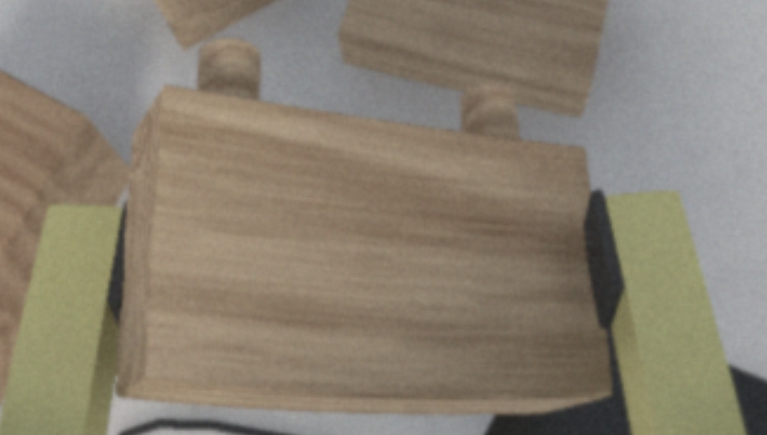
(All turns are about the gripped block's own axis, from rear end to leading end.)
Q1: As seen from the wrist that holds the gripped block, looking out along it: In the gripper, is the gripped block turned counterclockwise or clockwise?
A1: clockwise
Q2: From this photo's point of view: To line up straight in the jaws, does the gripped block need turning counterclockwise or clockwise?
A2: counterclockwise
